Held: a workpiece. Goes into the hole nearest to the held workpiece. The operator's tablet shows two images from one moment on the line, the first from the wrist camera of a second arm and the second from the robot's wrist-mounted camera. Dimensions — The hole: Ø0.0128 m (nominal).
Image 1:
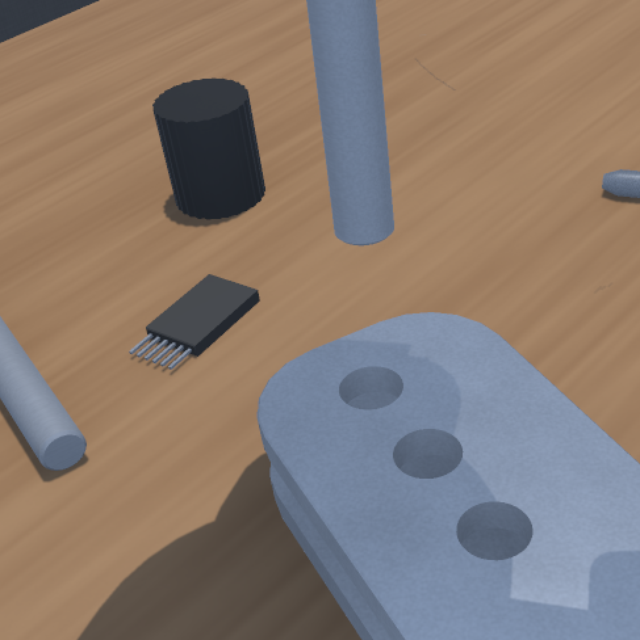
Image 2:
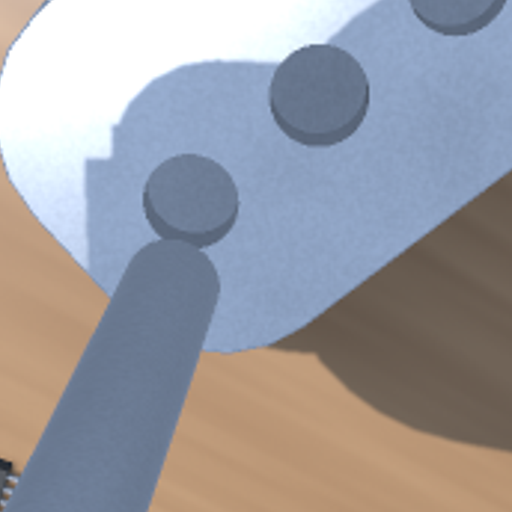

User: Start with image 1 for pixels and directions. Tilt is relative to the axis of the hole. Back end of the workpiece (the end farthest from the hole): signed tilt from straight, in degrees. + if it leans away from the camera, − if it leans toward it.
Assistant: 4.7°
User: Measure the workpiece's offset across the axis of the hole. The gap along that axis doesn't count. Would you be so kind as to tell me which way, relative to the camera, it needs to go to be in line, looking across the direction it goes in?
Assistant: Away from the camera
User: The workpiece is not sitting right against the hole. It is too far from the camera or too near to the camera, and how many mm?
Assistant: Too near to the camera, by 0.9 mm.
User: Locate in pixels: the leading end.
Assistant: (364, 232)
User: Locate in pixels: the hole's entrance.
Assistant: (371, 387)
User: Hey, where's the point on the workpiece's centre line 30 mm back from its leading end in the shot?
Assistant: (347, 64)
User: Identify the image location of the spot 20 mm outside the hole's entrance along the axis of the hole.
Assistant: (361, 306)
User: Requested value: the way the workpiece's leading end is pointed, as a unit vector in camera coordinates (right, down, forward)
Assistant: [0.08, 0.81, 0.57]
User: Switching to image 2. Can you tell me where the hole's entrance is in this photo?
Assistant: (190, 202)
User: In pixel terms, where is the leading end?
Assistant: (173, 282)
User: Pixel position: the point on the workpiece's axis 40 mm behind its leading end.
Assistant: (101, 454)
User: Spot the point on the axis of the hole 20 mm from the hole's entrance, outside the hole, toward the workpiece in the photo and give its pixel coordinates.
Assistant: (181, 252)
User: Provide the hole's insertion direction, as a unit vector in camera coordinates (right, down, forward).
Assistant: [0.01, -0.54, 0.84]
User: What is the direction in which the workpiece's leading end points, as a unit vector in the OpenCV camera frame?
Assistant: [0.09, -0.55, 0.83]
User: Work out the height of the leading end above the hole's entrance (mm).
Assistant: 36.5 mm
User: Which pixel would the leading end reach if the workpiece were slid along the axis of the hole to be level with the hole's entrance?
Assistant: (192, 185)
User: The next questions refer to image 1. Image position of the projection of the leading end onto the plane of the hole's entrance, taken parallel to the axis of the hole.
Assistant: (382, 389)
